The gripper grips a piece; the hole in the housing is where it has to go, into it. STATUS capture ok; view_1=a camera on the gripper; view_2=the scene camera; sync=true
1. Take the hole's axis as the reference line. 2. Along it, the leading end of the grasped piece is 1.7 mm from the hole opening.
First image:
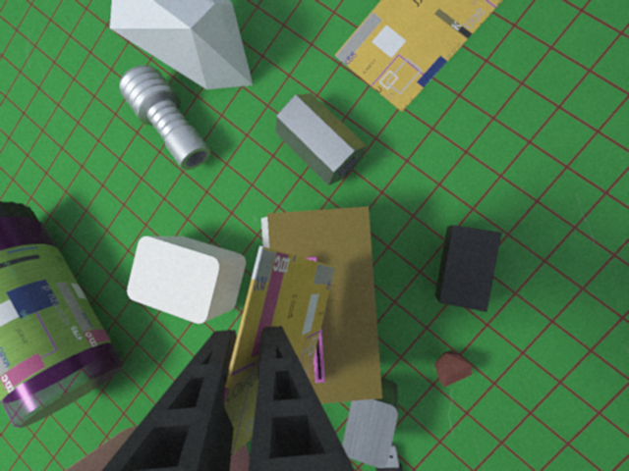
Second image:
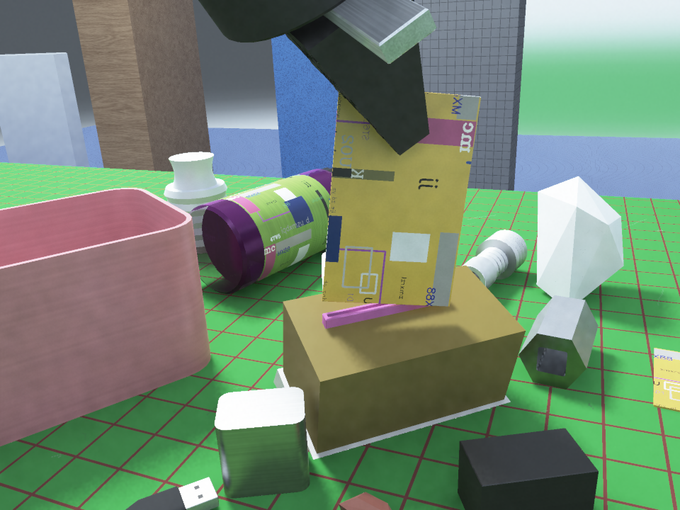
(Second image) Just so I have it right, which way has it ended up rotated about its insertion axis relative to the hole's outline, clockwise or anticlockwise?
Clockwise
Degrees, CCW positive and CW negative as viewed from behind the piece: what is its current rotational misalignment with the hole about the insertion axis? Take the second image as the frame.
-17°
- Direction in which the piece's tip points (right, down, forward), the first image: [0.25, 0.14, 0.96]
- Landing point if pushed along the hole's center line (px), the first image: [320, 323]
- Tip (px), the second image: [386, 303]
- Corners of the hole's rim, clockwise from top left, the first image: [310, 261], [313, 261], [321, 377], [318, 378]
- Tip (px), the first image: [320, 324]
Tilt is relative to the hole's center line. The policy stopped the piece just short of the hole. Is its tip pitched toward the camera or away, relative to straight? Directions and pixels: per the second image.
Its tip is pitched toward the camera.
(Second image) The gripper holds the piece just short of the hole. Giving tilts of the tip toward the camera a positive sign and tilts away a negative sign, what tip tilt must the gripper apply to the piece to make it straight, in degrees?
-17°
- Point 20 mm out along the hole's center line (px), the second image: [393, 264]
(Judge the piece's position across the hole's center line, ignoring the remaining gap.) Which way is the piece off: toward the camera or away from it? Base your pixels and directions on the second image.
Toward the camera, 3 mm.
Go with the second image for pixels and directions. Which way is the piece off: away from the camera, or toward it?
toward
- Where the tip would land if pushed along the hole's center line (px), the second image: [386, 306]
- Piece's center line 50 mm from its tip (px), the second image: [400, 185]
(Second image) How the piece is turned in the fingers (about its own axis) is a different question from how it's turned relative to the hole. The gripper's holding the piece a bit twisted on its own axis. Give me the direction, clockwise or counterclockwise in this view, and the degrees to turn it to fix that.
Counterclockwise, 18°
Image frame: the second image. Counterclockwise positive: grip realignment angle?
+18°
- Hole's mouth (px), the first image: [316, 319]
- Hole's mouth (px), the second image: [388, 302]
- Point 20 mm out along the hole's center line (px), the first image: [317, 330]
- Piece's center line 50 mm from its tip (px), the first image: [284, 339]
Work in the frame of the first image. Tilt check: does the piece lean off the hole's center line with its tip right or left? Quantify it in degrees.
Right, 16 deg
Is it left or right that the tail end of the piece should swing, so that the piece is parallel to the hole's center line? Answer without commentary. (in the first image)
Right
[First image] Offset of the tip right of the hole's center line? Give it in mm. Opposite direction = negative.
2
